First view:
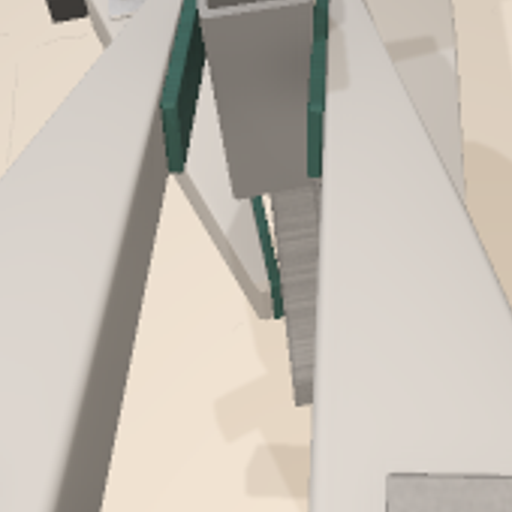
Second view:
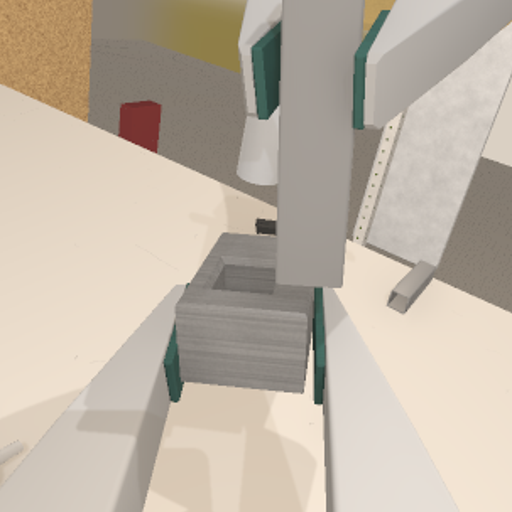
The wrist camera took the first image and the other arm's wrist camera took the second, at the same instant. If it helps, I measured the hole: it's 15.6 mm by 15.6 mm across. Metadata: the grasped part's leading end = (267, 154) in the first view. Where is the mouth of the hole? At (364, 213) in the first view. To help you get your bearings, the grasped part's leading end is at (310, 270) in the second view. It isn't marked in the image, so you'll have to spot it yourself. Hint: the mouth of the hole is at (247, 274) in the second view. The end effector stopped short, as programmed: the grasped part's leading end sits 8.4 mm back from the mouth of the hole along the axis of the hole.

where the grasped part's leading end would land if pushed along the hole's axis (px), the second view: (308, 301)
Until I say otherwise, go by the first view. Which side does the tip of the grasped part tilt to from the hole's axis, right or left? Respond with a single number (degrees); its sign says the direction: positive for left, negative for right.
0.2
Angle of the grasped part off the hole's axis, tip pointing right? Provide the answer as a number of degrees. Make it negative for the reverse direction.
-0.2
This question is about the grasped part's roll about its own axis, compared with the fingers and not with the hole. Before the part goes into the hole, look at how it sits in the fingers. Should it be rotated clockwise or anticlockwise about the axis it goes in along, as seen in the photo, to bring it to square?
It should be rotated clockwise.
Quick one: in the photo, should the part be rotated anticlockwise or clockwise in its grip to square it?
It should be rotated clockwise in its grip.
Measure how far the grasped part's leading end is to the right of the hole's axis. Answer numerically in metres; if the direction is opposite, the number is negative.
-0.019
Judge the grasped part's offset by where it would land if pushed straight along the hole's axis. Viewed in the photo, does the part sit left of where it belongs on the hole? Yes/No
Yes
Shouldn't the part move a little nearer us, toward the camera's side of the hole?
Yes
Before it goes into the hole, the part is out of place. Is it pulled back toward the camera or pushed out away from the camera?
Pushed out
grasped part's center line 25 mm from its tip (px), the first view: (262, 98)
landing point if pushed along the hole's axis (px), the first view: (269, 171)
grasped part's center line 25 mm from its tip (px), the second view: (315, 167)
